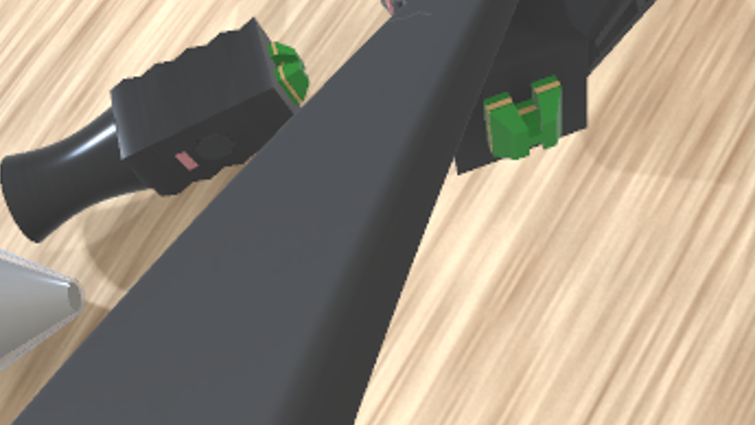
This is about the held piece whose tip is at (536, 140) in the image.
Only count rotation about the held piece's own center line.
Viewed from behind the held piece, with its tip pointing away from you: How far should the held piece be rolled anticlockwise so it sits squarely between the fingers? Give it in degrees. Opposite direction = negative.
-13
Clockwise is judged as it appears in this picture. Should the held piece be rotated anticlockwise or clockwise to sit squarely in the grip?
Anticlockwise
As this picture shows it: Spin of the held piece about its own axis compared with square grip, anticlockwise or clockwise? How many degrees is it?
Clockwise, 13 degrees
